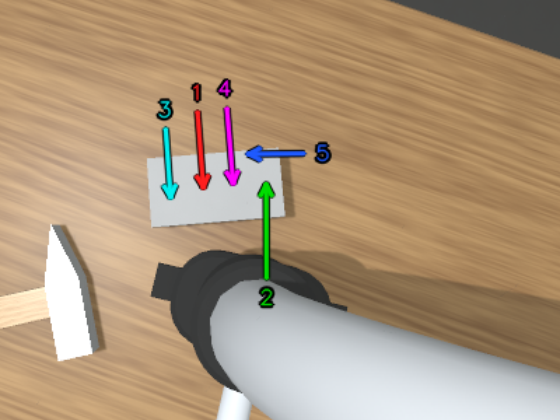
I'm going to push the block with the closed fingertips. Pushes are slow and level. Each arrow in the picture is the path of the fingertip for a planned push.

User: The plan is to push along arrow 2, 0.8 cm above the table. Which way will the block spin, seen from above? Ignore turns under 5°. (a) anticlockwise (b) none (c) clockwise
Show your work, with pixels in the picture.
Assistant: The push goes from [266, 278] to [266, 184].
In the picture, it goes mostly up.
The center of mass is at [215, 188].
The push's line passes right of the center of mass.
Pushing up, right of the center of mass, turns it counterclockwise.
Answer: a
